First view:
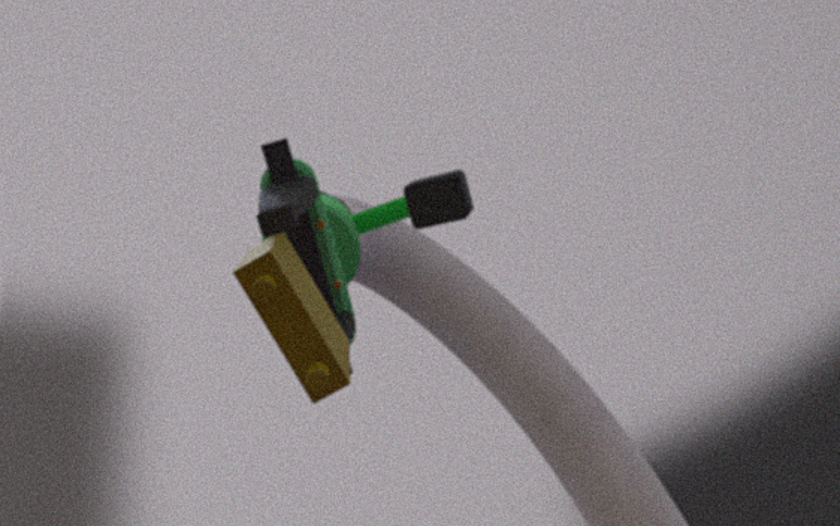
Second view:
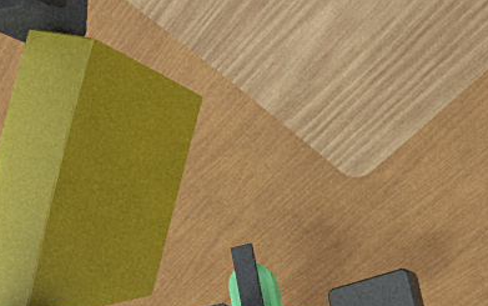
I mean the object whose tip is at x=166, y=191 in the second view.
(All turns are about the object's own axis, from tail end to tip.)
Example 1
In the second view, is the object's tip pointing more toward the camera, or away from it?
away
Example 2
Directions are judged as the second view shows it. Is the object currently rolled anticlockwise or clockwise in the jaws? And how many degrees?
clockwise, 15 degrees
